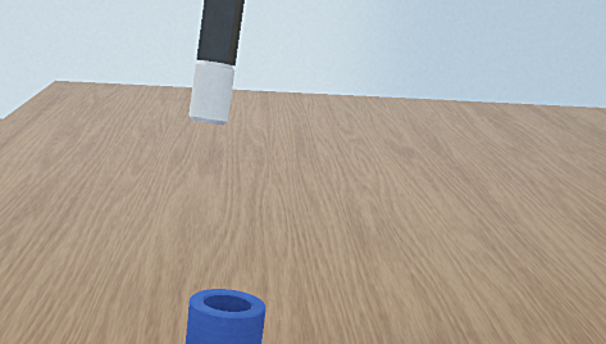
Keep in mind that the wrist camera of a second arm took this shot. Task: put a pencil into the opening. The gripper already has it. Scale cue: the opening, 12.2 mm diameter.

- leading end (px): [207, 122]
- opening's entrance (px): [227, 302]
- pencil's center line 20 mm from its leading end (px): [219, 38]
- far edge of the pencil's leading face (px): [208, 122]
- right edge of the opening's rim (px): [251, 304]
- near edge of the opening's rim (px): [227, 310]
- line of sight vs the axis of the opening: 69°
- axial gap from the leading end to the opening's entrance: 42.7 mm
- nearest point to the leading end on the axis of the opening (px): [245, 133]
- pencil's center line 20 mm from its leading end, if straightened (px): [215, 38]
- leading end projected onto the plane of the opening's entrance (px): [193, 285]
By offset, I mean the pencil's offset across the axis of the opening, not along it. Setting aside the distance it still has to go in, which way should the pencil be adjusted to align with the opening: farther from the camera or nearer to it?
Nearer
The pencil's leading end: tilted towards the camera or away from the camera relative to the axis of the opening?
towards
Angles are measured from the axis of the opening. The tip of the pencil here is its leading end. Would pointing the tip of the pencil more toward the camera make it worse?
Yes
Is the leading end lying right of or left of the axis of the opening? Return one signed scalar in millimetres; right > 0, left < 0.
-9.4
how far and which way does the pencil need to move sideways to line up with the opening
9.4 mm right
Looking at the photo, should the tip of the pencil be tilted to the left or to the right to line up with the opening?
To the right.
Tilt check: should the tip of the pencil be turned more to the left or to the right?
right
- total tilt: 8°
